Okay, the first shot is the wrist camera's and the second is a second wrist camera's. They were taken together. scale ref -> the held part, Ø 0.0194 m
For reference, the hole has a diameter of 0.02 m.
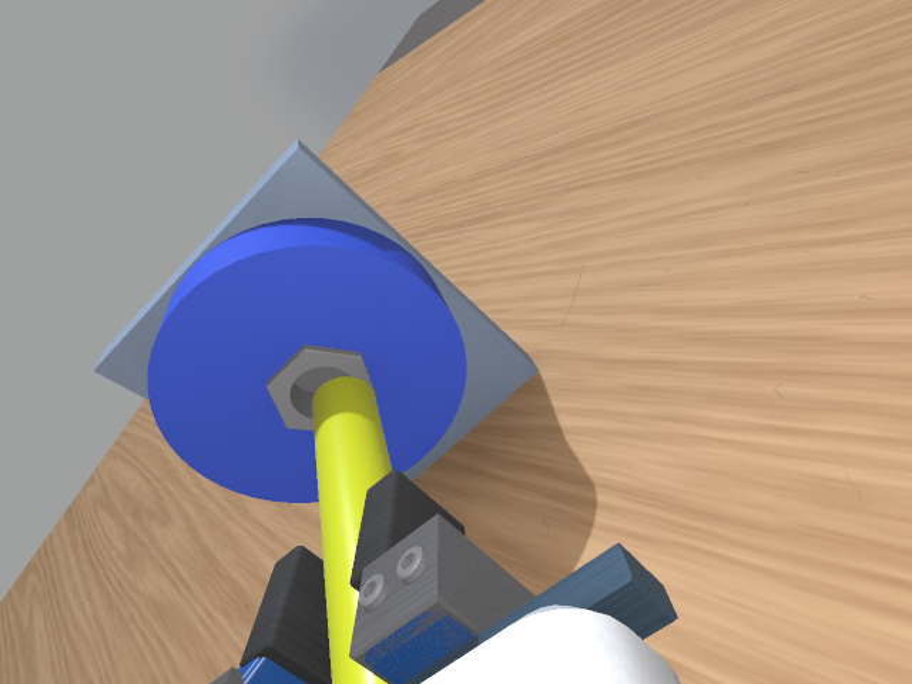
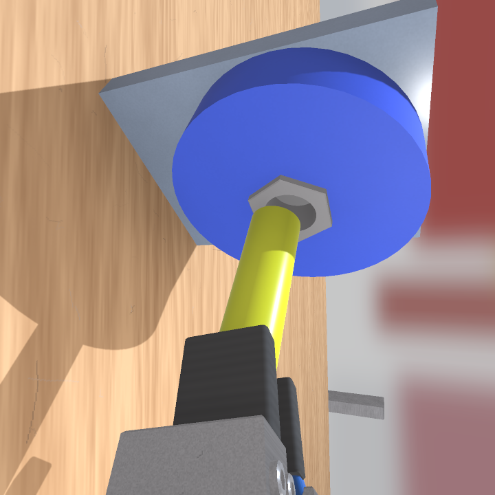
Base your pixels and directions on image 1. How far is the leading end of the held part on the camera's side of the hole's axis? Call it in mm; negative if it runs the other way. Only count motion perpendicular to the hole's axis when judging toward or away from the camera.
-2.8

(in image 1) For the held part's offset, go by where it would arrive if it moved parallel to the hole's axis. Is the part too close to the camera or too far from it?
Too far

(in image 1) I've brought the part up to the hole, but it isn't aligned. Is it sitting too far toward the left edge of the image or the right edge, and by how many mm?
The right edge, 5.8 mm
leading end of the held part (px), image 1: (344, 402)
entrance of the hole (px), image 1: (323, 393)
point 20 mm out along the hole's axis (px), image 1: (328, 435)
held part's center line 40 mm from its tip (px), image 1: (358, 496)
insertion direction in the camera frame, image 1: [-0.25, -0.50, 0.83]
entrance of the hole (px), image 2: (289, 214)
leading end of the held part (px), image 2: (275, 223)
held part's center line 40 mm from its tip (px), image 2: (255, 314)
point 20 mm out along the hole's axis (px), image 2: (281, 255)
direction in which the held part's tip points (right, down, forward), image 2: [0.21, -0.78, 0.59]
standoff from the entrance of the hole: 2.2 mm
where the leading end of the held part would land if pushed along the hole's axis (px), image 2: (276, 219)
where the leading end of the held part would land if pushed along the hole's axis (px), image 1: (343, 398)
